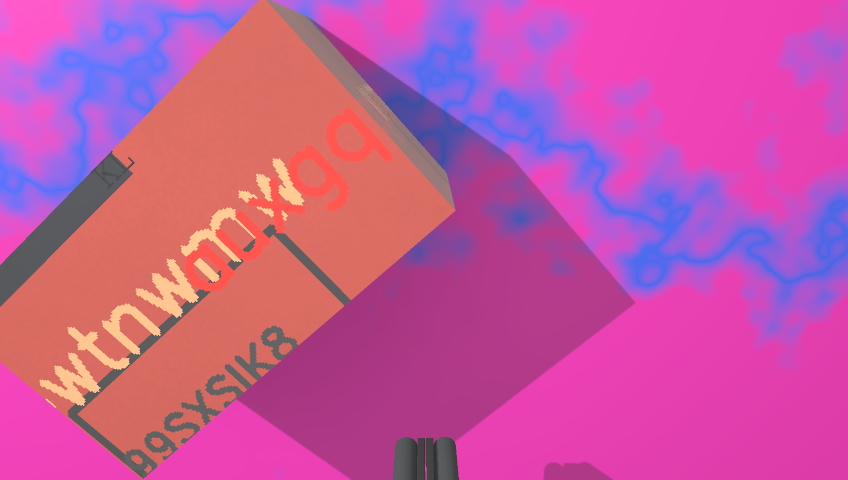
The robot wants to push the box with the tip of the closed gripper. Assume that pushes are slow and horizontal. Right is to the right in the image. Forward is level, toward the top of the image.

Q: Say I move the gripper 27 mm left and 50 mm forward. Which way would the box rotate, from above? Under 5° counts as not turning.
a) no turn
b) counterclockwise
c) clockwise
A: b

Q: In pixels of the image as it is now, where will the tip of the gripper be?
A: [266, 226]

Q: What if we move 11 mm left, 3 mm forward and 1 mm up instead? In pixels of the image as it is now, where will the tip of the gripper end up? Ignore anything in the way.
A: [366, 466]

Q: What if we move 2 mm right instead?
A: [436, 474]
